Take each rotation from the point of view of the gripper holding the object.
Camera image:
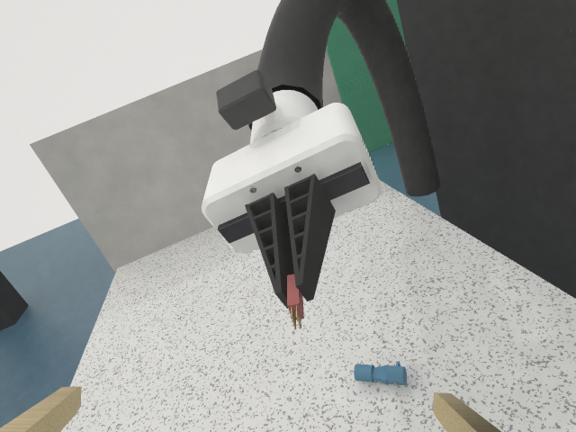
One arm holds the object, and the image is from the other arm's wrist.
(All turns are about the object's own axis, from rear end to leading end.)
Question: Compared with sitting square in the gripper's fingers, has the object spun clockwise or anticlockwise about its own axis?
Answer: anticlockwise
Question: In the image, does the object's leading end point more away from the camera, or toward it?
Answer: toward
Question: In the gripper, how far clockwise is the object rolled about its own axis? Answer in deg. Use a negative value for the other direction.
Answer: -14
